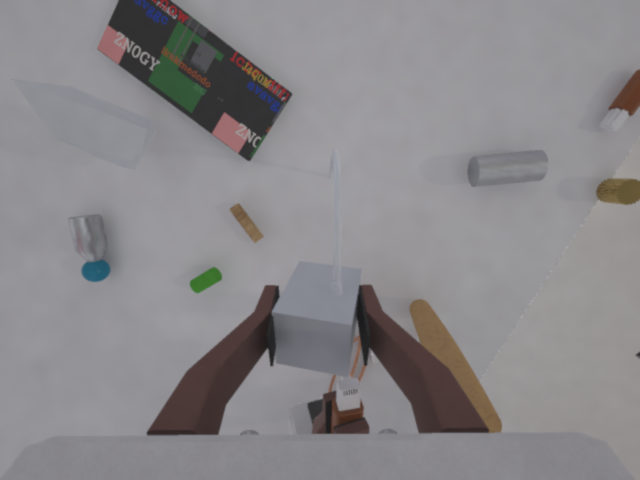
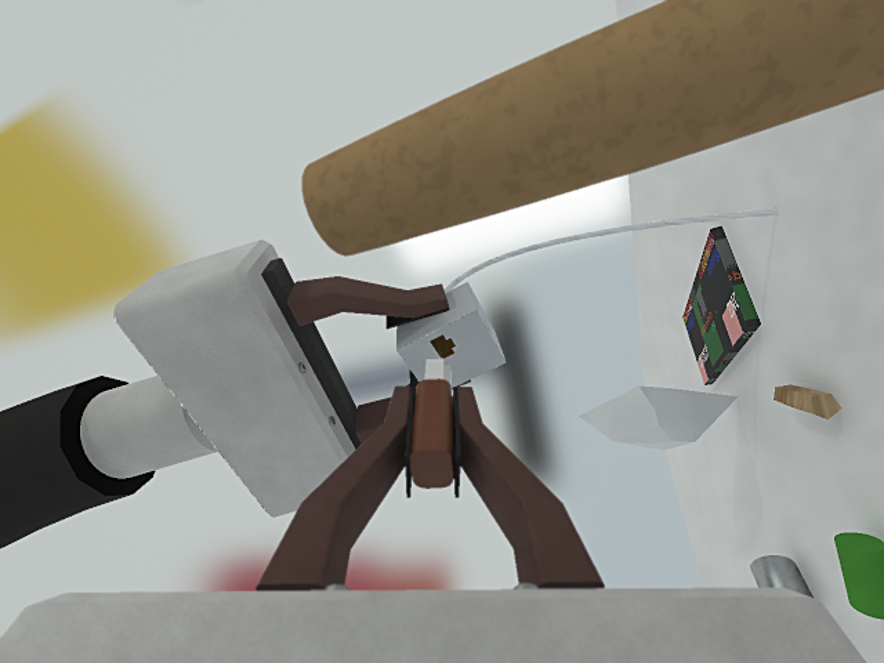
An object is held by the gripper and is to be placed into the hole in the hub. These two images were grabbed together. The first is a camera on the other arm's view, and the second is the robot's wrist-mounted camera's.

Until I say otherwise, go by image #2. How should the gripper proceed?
Tilt the object's rear end 6° to the right, pivoting on its tip. Twist it 23° anticlockwise, as seen from its rear end. Move the object 4 mm to the right and 8 mm further from the camera. Then guide it straight in.
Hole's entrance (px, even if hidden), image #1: (334, 341)
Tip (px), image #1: (348, 383)
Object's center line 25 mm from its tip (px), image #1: (347, 417)
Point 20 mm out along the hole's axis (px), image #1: (332, 369)
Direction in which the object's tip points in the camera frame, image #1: [0.00, -0.93, -0.37]
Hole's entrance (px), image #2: (442, 347)
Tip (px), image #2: (436, 370)
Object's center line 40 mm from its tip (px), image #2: (432, 450)
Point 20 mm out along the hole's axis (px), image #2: (446, 373)
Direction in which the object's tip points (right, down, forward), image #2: [0.01, -0.53, 0.85]
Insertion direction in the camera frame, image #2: [-0.08, -0.51, 0.86]
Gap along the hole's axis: 28 mm
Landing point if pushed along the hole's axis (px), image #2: (432, 333)
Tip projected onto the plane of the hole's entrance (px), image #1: (352, 345)

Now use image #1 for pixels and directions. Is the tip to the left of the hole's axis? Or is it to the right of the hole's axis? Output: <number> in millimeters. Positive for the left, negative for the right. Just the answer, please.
-9

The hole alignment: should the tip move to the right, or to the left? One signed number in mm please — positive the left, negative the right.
9
